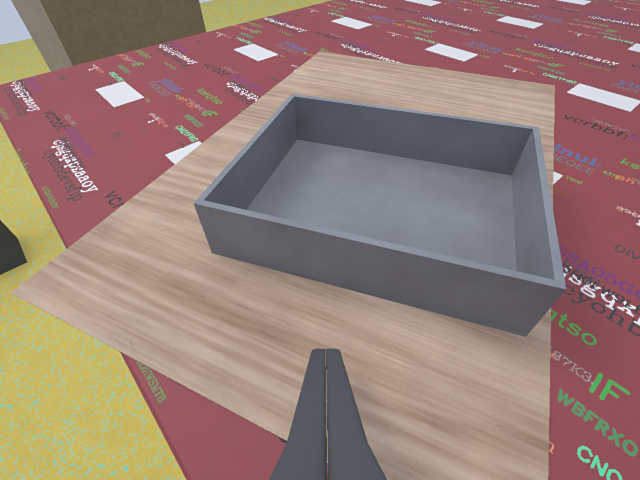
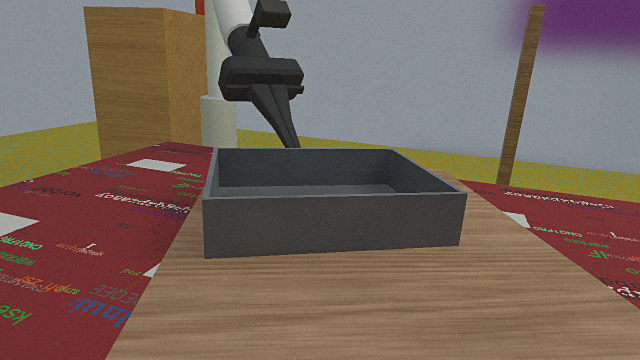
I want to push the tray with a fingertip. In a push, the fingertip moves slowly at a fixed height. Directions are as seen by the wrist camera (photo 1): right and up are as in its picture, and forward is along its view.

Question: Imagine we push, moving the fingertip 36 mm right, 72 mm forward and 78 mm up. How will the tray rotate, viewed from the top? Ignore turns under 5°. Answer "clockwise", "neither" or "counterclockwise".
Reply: neither

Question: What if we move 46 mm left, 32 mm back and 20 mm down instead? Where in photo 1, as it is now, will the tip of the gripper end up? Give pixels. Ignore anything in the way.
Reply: (200, 433)
